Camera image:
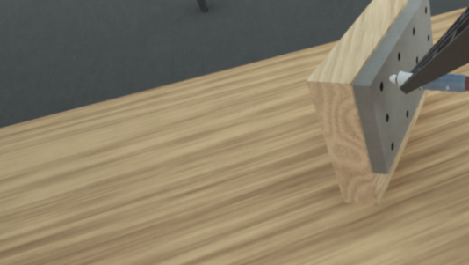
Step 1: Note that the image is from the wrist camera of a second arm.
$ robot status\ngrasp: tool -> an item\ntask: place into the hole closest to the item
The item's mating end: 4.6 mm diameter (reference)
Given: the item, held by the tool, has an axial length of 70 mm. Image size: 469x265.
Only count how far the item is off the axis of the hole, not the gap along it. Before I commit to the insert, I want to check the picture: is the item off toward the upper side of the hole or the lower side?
It's off toward the upper side in the picture.
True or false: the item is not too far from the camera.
True
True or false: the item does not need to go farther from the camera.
False
